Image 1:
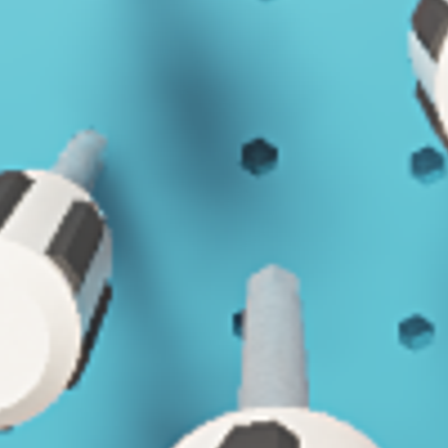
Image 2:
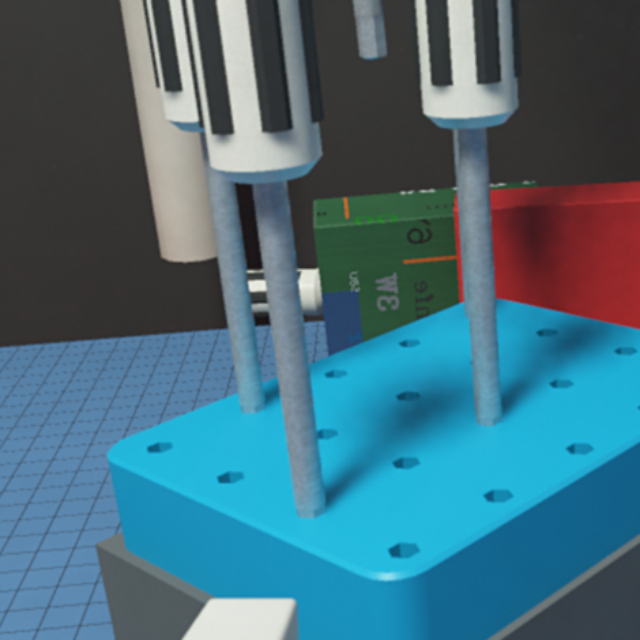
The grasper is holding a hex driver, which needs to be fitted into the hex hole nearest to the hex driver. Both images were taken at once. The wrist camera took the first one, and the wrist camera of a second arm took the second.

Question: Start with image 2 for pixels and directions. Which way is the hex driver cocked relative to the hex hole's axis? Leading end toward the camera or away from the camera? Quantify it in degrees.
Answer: away, 1°
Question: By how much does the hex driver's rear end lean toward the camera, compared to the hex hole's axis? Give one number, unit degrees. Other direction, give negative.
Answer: +1
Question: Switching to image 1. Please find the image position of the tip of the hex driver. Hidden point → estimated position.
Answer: [273, 289]
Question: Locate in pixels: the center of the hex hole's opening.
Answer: [258, 157]
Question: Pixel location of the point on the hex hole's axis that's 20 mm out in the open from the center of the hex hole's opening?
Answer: [257, 178]
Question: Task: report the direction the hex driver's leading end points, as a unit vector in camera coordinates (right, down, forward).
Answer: [0.00, -0.20, 0.98]
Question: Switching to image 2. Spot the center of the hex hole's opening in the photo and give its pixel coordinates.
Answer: [408, 396]
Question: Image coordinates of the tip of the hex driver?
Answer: [373, 57]
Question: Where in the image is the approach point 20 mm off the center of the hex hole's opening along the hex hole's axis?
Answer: [402, 326]
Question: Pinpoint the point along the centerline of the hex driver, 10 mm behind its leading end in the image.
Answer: [369, 14]
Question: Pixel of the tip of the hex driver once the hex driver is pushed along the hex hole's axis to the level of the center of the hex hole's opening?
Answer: [403, 393]
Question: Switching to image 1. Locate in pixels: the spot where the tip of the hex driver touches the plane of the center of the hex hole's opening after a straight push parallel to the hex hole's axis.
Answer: [274, 163]
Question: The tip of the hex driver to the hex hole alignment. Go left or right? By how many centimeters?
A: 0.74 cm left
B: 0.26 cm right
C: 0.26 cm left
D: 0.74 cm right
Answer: C
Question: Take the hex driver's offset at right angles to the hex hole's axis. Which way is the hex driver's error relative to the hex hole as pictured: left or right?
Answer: Right
